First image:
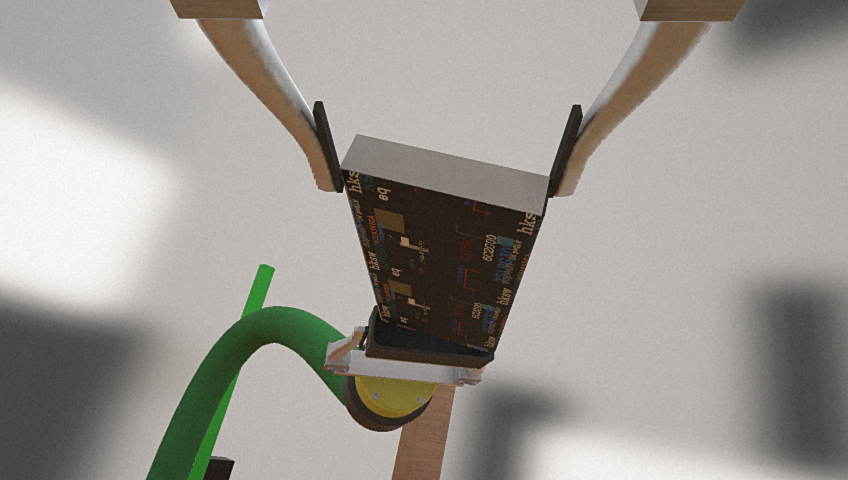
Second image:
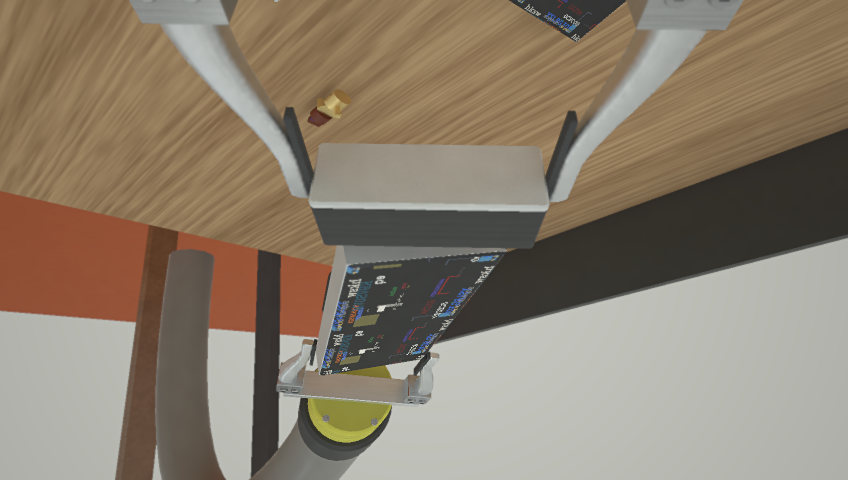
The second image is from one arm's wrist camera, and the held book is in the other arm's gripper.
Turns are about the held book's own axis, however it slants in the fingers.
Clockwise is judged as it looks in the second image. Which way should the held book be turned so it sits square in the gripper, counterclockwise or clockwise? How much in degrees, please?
clockwise, 15°

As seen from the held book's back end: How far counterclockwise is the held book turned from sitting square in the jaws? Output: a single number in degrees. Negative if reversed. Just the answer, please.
-15

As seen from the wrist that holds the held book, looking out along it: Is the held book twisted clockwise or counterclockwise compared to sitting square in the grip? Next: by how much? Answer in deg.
clockwise, 15°

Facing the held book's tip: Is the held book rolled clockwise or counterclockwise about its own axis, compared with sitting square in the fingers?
counterclockwise
